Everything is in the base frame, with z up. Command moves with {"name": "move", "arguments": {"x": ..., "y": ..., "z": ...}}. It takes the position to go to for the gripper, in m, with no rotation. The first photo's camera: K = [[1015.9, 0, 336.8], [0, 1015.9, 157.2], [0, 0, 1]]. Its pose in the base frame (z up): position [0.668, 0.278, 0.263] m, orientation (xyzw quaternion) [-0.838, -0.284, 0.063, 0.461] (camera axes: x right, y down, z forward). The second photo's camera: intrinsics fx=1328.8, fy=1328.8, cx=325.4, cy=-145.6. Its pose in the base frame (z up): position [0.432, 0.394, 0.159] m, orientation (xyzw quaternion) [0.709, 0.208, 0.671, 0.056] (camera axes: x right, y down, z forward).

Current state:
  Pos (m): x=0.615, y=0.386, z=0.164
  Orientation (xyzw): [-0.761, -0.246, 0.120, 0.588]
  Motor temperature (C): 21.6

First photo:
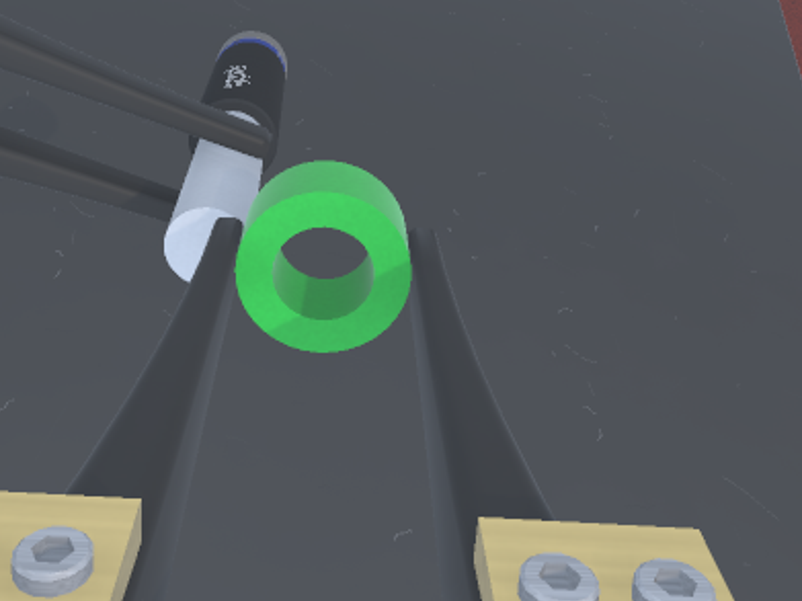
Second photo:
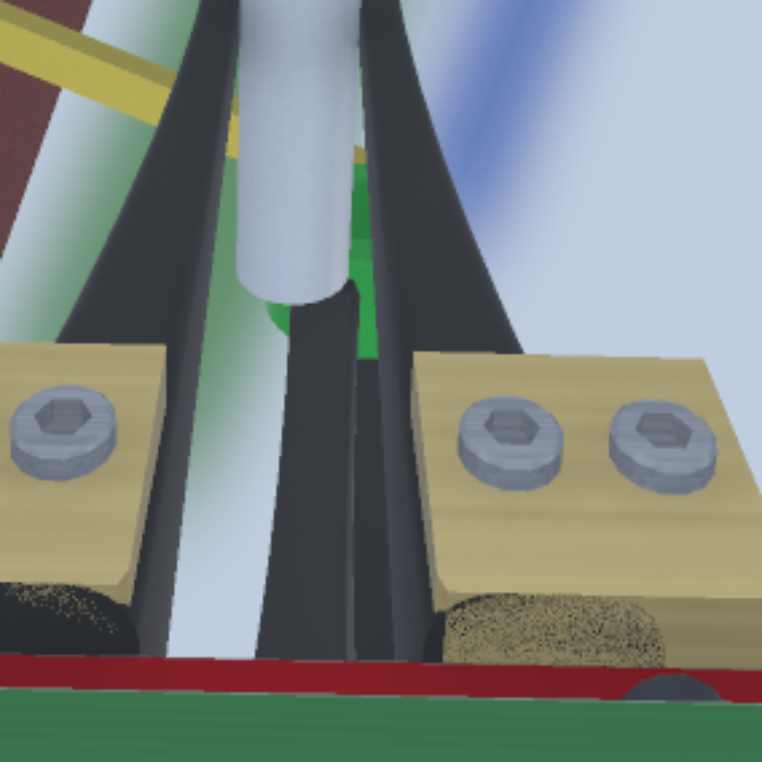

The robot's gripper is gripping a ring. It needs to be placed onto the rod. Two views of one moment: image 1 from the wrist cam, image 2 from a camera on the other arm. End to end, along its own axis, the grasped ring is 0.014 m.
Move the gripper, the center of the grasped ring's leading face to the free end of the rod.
{"name": "move", "arguments": {"x": 0.600, "y": 0.377, "z": 0.158}}
